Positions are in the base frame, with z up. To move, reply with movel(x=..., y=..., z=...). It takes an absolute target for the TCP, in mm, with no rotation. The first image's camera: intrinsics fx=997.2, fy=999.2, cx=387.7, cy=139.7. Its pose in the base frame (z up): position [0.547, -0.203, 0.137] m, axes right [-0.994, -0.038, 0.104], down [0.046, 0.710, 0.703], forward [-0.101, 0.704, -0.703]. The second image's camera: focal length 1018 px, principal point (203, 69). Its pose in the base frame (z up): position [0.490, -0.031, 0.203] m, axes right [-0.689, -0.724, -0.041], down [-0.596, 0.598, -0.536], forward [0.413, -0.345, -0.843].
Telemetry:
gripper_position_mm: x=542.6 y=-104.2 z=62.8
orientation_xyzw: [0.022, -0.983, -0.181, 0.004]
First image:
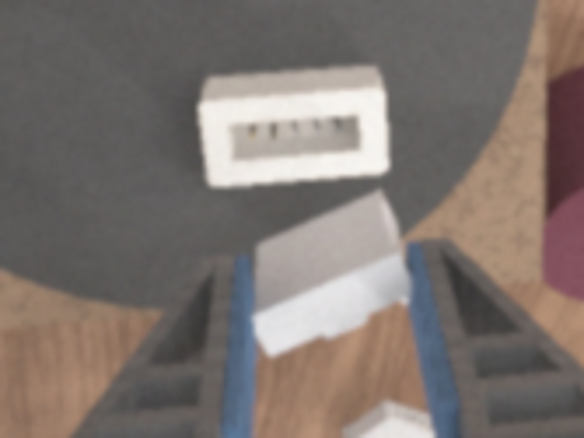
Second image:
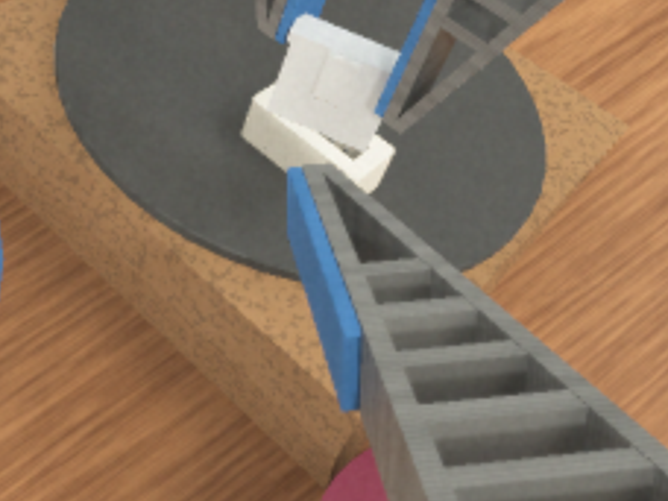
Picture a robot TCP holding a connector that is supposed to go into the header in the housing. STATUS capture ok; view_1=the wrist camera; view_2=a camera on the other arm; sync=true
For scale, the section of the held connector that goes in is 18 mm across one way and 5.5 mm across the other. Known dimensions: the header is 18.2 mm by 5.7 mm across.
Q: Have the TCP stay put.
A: movel(x=542.6, y=-104.2, z=62.8)
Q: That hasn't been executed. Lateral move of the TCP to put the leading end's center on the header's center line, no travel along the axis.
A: movel(x=546.3, y=-113.5, z=59.1)
